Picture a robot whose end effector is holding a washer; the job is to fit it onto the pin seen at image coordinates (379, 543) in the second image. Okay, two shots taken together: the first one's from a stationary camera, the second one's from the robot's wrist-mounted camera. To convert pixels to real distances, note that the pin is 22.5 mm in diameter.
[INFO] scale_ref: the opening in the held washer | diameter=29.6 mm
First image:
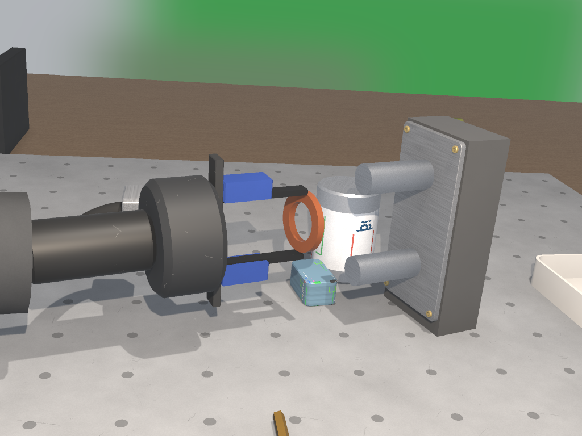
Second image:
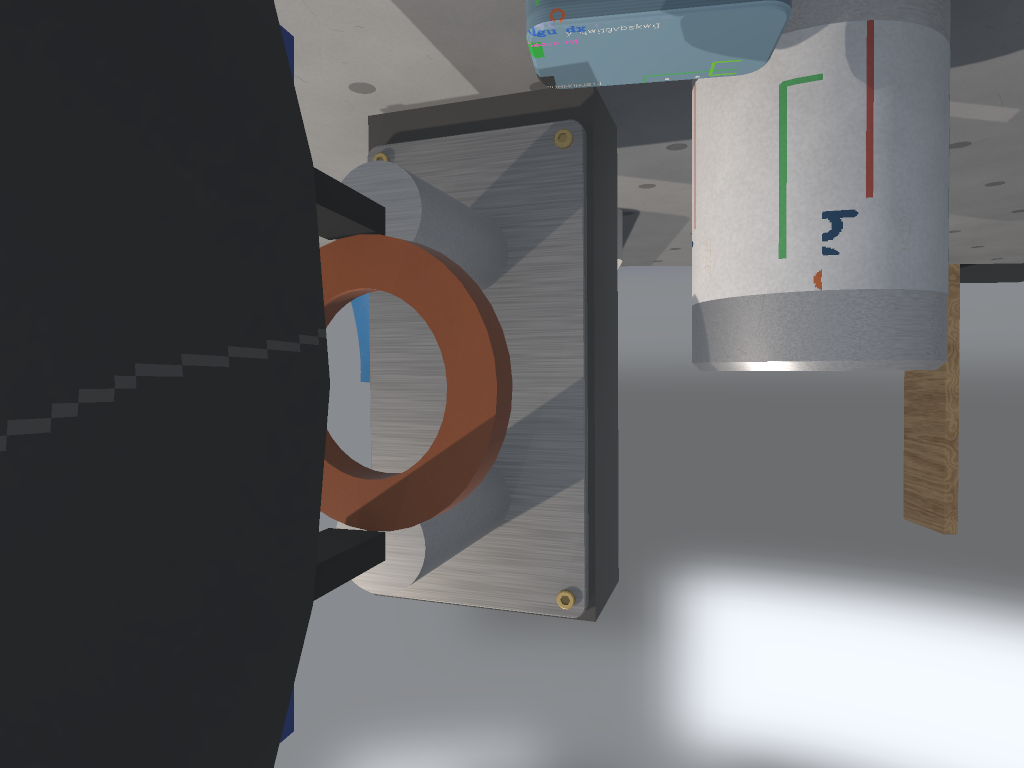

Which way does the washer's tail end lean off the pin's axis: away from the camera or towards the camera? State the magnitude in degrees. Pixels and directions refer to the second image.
Away, 6 degrees
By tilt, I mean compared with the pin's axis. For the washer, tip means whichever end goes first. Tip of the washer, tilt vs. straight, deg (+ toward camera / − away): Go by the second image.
6°
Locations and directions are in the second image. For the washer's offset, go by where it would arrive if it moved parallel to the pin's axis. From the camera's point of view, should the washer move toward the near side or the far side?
Toward the far side.
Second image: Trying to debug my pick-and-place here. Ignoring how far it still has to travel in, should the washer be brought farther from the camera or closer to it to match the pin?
Farther
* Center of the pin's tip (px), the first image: (363, 179)
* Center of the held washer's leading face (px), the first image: (306, 220)
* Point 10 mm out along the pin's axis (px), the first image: (351, 180)
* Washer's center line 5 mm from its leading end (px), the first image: (300, 221)
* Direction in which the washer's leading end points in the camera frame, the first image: [0.83, -0.09, 0.55]
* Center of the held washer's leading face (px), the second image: (385, 382)
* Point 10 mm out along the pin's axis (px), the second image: (353, 556)
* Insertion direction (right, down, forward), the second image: [0.33, -0.02, 0.94]
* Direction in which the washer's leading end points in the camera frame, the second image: [0.42, -0.07, 0.90]
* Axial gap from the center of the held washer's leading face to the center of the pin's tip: 32 mm
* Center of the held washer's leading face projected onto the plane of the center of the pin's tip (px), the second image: (463, 379)
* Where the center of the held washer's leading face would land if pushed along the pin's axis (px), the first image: (343, 216)
